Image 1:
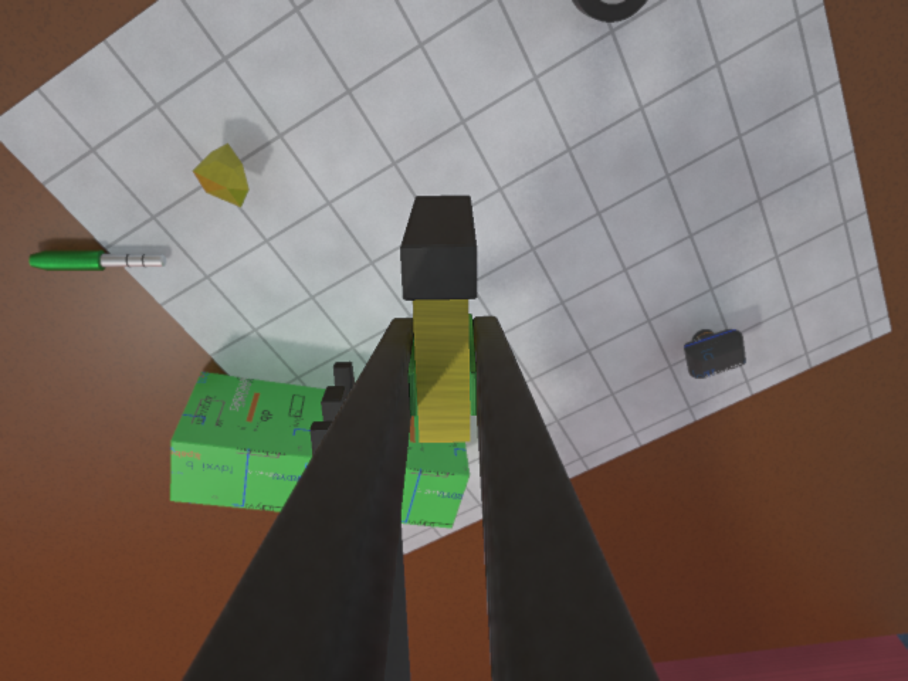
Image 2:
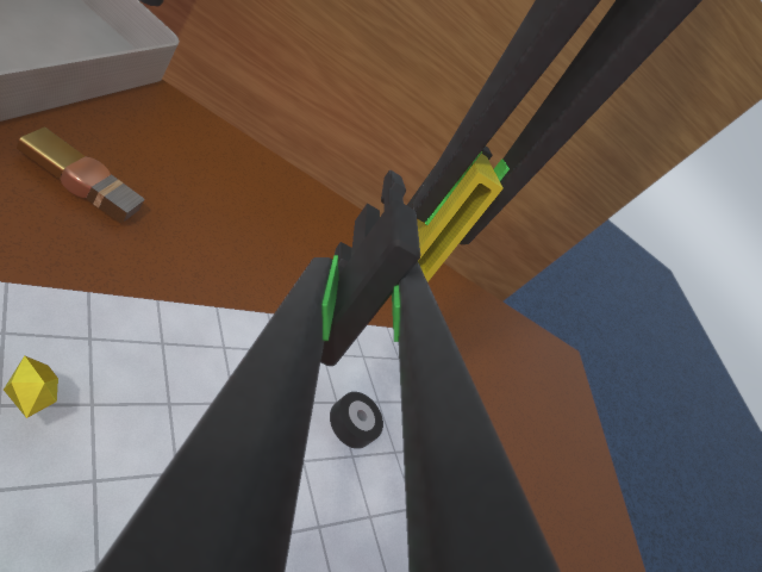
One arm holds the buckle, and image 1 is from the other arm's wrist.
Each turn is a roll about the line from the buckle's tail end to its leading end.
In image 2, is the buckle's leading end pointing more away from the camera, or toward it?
Away

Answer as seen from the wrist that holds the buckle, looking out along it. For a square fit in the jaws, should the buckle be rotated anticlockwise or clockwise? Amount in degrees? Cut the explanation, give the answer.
Anticlockwise, 32°

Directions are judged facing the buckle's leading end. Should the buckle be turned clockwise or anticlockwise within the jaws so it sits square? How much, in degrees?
Clockwise, 32°

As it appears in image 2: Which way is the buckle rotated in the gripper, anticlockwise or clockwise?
Clockwise
